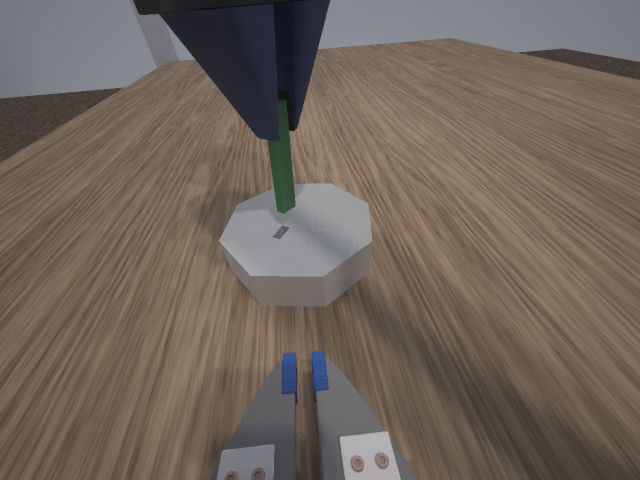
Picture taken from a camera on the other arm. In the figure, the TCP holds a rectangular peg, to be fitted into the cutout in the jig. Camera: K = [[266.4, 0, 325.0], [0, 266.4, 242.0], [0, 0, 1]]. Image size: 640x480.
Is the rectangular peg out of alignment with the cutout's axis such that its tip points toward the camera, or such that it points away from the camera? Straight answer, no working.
toward
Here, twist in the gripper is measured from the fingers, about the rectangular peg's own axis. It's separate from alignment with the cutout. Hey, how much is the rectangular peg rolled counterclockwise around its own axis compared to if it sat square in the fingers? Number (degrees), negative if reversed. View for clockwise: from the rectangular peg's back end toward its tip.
-5
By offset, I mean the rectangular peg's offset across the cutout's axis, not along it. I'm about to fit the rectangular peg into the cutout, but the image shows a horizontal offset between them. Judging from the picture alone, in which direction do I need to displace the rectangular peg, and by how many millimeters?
Left, 7 mm.
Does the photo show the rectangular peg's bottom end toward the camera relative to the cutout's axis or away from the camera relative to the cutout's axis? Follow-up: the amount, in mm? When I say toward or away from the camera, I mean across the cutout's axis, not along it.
9 mm away
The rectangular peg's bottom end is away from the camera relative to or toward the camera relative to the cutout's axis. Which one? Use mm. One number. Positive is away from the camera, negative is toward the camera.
+9
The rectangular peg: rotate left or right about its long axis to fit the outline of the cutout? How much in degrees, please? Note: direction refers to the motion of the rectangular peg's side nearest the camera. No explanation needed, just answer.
10 deg right
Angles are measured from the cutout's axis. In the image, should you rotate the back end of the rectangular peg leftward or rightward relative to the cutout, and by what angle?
Leftward, 3°
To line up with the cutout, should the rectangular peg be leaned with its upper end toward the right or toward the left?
Its upper end should be leaned toward the left.
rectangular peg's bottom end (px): (286, 208)
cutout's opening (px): (281, 232)
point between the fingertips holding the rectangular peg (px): (277, 134)
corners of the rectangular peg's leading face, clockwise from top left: (277, 211), (289, 203), (295, 206), (283, 213)
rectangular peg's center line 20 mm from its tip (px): (283, 183)
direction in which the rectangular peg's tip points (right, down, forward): [0.01, 0.79, 0.61]
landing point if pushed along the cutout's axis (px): (289, 223)
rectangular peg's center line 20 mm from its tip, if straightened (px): (282, 184)
